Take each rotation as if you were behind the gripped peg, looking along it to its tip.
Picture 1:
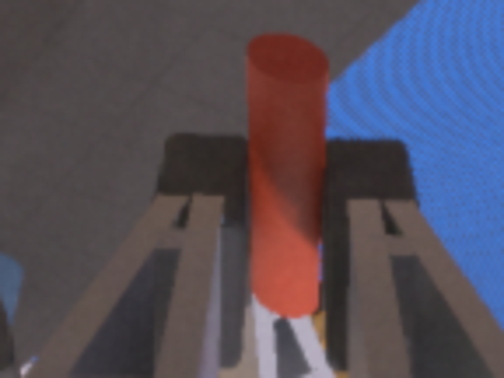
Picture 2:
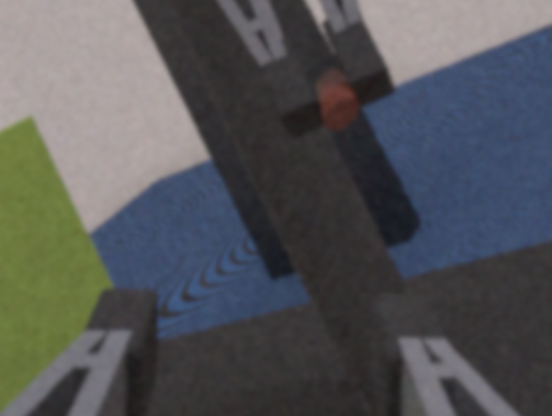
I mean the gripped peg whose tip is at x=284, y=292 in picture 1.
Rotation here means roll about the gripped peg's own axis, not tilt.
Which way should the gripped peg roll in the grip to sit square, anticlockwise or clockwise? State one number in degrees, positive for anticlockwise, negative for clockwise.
17.2
